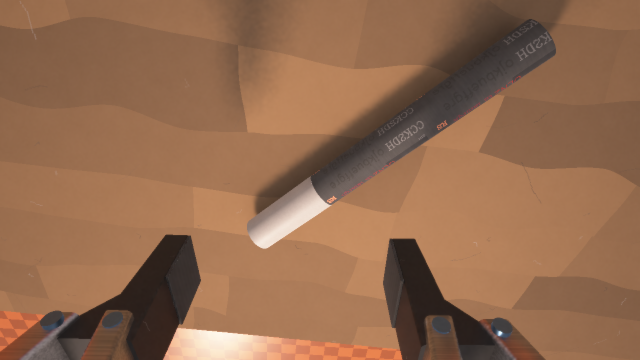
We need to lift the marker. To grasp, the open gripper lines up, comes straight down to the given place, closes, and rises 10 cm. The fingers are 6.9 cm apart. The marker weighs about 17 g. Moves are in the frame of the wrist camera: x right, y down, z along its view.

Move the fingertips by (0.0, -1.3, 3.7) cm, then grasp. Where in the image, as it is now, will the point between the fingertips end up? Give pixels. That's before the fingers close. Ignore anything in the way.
(298, 213)

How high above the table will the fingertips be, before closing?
0.7 cm

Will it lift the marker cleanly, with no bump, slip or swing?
Yes.
